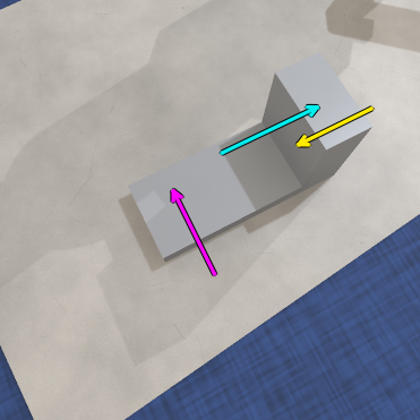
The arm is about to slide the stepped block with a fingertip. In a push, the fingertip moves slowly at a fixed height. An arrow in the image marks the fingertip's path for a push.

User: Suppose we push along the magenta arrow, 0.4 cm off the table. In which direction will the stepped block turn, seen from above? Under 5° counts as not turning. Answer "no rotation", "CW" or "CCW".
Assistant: CW
